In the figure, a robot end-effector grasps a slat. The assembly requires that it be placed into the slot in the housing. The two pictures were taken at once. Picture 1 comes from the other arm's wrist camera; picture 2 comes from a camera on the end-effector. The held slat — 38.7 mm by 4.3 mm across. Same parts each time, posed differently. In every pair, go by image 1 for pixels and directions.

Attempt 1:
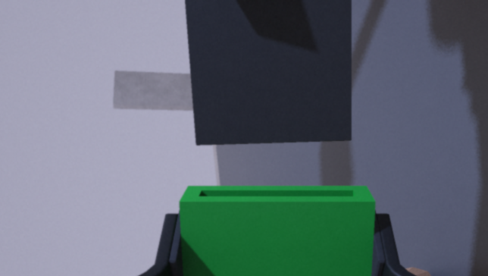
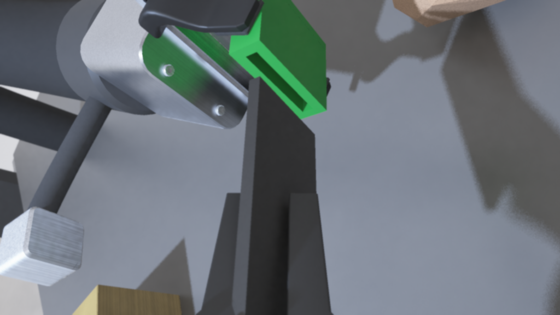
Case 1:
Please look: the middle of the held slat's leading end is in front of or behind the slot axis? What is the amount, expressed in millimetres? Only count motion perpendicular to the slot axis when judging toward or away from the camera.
Behind, 2.5 mm
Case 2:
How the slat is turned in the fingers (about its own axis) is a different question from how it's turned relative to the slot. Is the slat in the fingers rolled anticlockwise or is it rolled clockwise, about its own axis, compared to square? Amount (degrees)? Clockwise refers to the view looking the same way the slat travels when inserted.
Anticlockwise, 30°
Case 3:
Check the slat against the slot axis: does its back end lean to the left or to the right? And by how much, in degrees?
Left, 2°
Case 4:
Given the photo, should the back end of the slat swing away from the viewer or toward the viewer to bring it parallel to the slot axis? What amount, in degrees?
Toward, 3°
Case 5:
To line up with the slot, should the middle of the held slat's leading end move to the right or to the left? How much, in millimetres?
Right, 0.9 mm
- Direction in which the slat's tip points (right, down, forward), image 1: [0.04, 0.97, 0.24]
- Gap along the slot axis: 12.8 mm

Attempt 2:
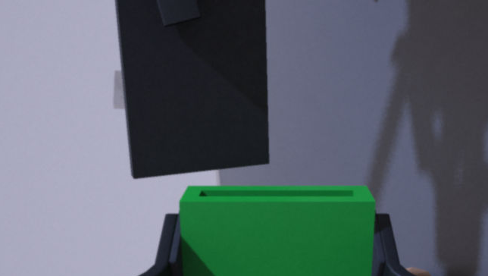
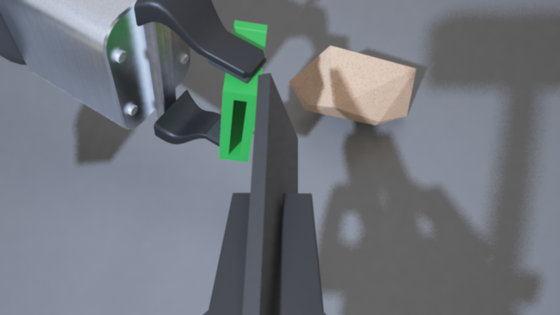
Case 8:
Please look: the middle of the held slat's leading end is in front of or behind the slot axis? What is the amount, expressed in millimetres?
Behind, 16.2 mm
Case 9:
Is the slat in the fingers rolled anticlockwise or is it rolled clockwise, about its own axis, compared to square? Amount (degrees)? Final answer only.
Anticlockwise, 14°
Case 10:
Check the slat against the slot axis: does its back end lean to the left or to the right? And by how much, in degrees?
Left, 1°
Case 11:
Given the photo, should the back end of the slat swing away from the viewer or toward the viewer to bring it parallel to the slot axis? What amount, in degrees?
Toward, 2°
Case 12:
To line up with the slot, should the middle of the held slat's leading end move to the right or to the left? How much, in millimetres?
Right, 19.7 mm
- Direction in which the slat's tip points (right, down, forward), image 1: [0.02, 0.97, 0.25]
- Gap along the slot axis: 2.2 mm

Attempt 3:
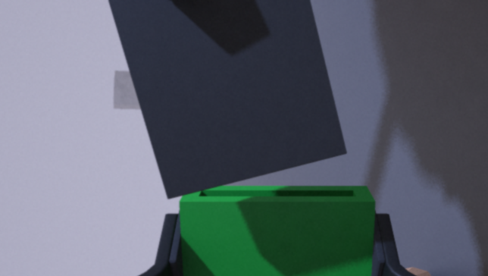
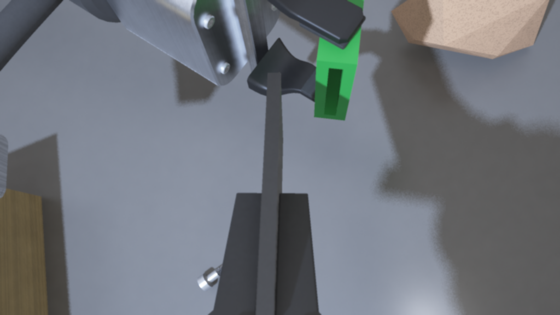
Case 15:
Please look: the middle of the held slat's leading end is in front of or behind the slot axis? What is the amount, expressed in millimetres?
In front, 19.6 mm
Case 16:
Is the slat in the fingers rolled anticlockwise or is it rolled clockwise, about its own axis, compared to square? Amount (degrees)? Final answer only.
0°
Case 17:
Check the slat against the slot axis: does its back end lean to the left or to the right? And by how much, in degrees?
Left, 14°
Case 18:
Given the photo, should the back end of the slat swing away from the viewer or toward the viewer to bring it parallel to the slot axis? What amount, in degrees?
Toward, 8°
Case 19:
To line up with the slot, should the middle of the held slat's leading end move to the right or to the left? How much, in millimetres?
Right, 4.7 mm
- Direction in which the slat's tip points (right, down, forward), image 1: [0.25, 0.96, 0.15]
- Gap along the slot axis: 10.3 mm

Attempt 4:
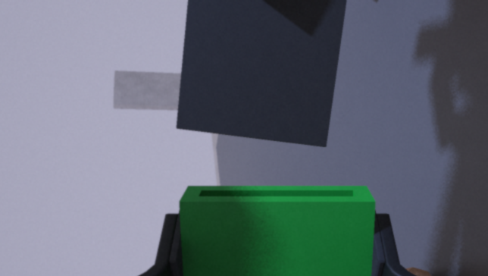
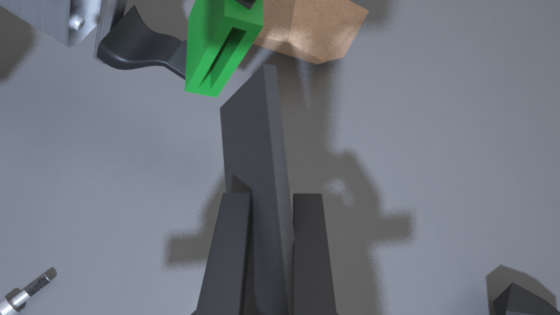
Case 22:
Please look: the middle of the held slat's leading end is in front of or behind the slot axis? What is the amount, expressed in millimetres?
Behind, 6.9 mm
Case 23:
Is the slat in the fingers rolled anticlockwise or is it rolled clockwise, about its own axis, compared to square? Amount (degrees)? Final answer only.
Clockwise, 29°
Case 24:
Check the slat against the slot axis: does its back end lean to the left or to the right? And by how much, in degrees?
Right, 7°
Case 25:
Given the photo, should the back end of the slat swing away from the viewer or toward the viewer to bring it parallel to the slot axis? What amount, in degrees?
Toward, 7°
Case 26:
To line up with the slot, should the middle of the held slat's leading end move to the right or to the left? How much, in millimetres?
Right, 6.5 mm
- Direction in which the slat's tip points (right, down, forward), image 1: [-0.12, 0.98, 0.16]
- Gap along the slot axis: 13.1 mm

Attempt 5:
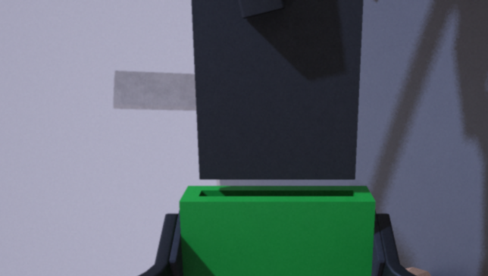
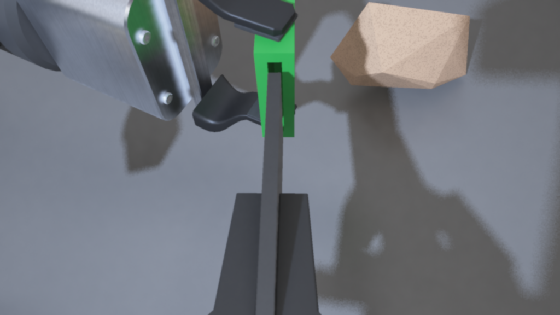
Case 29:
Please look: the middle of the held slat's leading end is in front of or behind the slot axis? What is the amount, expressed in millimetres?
0.0 mm
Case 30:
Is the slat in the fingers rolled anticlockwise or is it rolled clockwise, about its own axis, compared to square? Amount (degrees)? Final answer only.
0°
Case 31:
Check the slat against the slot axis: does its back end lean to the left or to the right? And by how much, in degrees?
0°
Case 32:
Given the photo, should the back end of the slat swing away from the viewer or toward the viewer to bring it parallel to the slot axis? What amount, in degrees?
0°
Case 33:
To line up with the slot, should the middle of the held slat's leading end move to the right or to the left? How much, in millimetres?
0.0 mm
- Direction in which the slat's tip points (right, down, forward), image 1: [0.00, 0.96, 0.29]
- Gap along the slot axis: 4.1 mm
